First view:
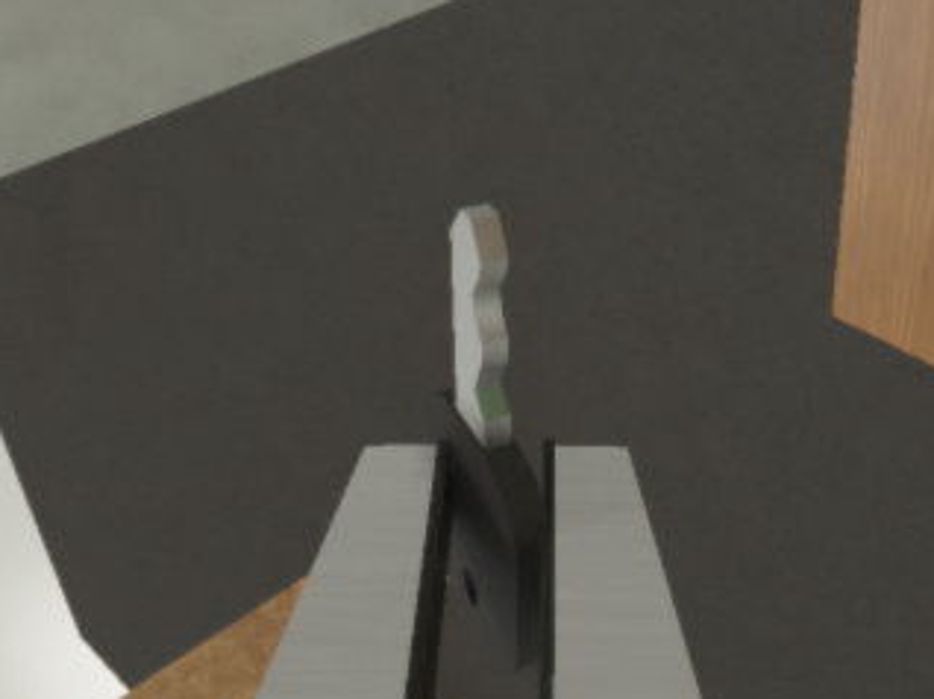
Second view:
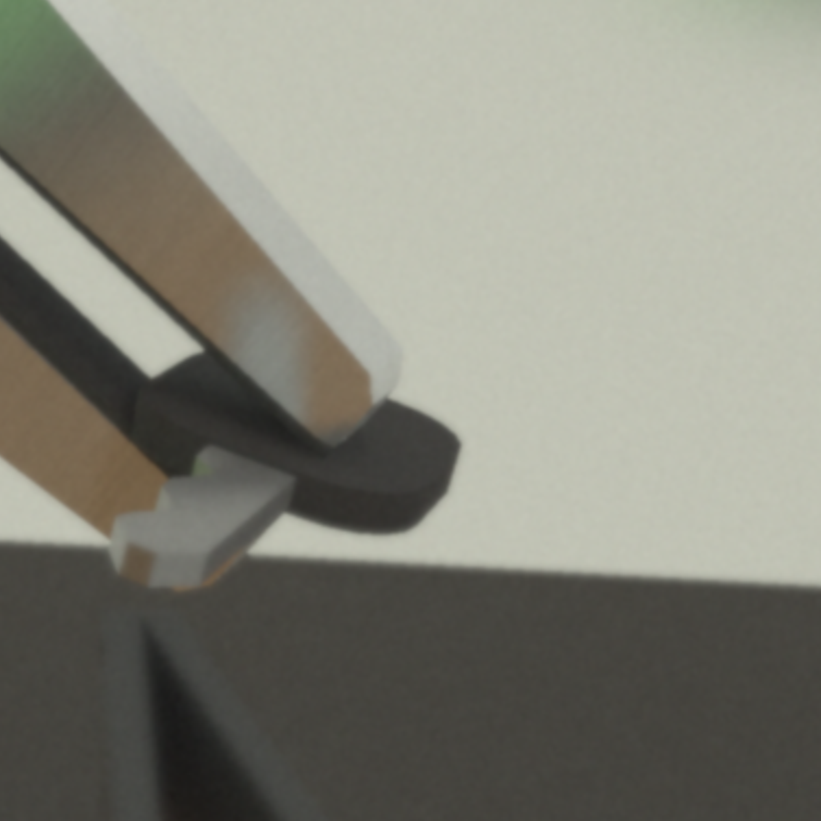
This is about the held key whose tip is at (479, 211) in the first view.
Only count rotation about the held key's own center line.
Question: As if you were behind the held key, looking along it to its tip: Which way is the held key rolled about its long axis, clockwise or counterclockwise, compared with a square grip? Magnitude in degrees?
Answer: 24° clockwise

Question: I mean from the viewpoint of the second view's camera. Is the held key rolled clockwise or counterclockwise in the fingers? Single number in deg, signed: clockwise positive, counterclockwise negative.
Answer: -24

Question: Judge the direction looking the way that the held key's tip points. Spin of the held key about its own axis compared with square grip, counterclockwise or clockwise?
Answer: clockwise

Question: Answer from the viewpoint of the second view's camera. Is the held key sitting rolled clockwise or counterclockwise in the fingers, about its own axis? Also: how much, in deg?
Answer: 24° counterclockwise
